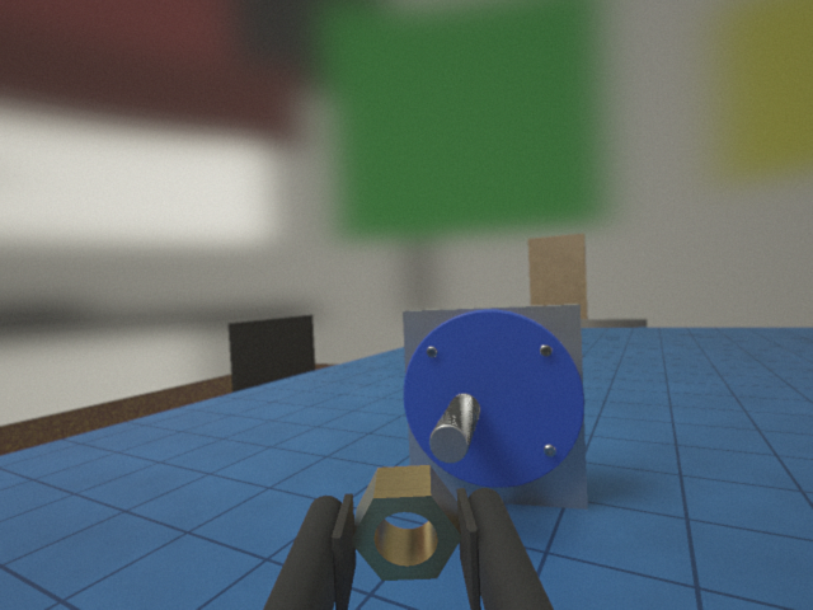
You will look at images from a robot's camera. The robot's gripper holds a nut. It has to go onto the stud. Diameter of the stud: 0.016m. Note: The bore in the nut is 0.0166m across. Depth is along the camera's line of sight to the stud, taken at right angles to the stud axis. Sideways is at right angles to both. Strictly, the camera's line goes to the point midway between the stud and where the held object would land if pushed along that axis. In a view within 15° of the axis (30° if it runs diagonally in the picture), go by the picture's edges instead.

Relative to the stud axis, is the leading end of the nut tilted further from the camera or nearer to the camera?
Nearer
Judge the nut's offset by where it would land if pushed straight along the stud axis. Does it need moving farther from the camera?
No.
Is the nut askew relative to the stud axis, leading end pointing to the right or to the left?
Left
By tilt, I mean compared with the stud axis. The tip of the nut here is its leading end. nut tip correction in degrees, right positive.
16
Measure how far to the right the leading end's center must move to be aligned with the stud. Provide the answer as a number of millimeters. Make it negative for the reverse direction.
3.4
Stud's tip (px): (448, 444)
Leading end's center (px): (407, 504)
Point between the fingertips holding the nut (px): (406, 525)
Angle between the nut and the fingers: 13 degrees
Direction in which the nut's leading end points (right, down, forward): [0.03, -0.24, 0.97]
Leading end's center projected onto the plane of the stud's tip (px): (437, 446)
